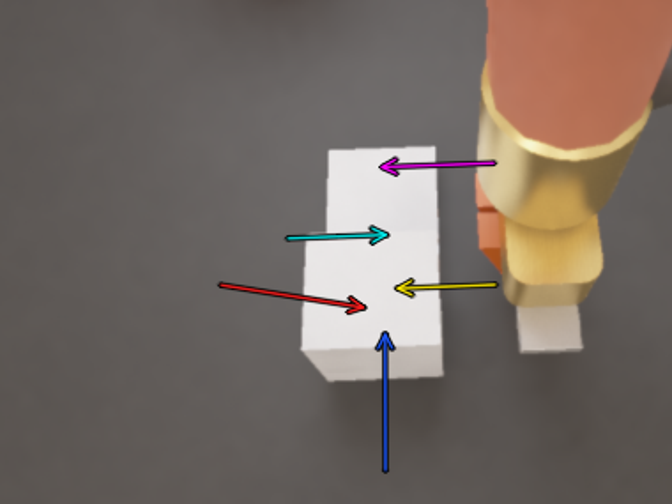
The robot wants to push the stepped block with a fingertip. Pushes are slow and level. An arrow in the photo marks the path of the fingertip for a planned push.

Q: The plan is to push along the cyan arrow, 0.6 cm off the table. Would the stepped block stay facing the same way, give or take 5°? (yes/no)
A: no
